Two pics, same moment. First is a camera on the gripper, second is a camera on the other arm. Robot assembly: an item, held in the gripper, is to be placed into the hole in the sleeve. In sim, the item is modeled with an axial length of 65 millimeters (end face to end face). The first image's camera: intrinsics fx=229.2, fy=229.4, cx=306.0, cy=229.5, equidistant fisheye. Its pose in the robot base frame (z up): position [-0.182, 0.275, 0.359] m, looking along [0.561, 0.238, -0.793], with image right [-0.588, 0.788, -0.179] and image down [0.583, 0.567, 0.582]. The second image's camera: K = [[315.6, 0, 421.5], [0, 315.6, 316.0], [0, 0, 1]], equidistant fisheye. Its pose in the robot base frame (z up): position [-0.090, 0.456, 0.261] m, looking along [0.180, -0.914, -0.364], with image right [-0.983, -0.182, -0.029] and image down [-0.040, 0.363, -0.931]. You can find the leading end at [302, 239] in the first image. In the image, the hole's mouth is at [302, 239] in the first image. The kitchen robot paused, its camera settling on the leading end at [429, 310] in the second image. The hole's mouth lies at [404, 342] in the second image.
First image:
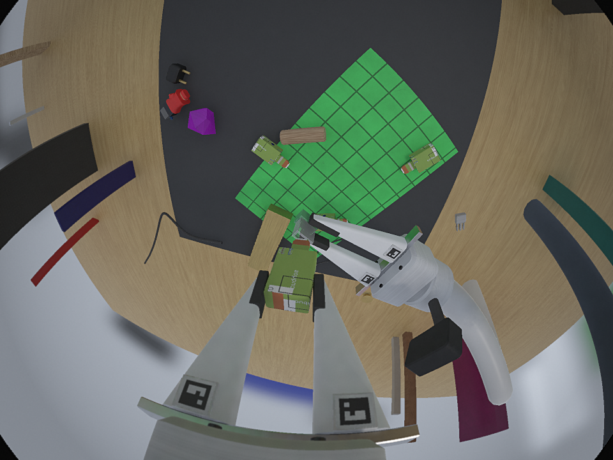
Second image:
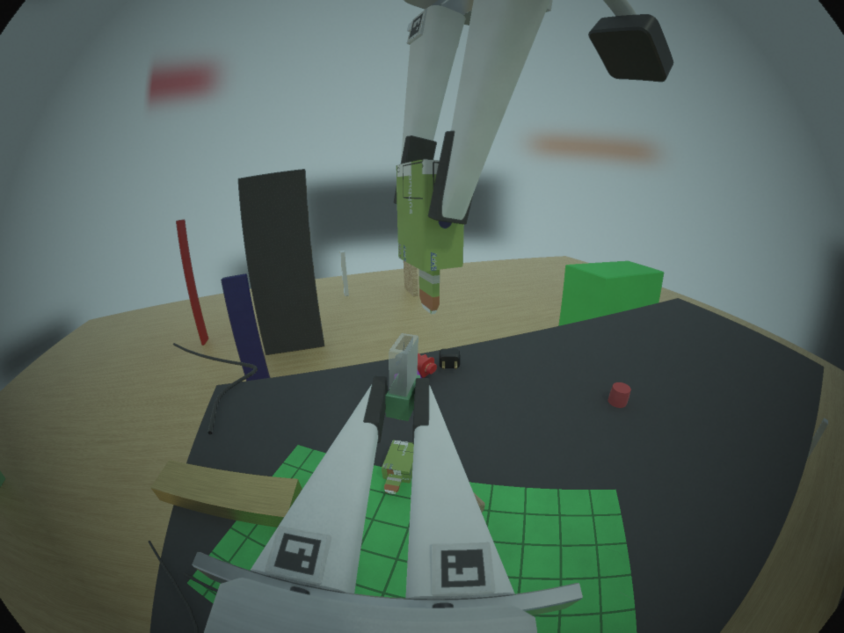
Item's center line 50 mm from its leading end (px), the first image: [291, 285]
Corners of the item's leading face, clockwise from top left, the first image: [297, 238], [307, 239], [307, 241], [297, 240]
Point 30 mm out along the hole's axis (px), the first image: [297, 260]
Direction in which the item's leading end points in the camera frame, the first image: [0.14, -0.58, 0.80]
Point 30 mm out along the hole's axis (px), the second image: [405, 280]
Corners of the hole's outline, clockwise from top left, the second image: [404, 335], [413, 336], [404, 350], [394, 349]
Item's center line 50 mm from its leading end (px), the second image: [428, 198]
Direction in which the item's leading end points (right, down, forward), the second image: [0.01, 0.92, 0.39]
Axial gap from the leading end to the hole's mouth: 15.5 mm
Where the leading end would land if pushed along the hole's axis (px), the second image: [427, 340]
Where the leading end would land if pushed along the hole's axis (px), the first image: [305, 229]
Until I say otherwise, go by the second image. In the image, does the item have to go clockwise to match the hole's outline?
Yes.
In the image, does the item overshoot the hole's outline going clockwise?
No.
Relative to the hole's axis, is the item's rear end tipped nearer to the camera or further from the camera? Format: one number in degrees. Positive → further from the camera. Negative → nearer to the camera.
-1
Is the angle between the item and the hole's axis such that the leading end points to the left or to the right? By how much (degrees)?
Right, 3°
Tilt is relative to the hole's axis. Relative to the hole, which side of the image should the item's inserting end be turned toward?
Left
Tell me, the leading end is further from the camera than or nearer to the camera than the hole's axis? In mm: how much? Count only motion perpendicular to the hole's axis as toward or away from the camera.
Further, 2.8 mm
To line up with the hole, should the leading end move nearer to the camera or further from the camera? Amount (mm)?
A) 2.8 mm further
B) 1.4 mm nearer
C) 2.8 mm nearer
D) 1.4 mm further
C
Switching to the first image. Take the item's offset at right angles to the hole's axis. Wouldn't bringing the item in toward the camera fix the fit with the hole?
No
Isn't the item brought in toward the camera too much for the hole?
Yes
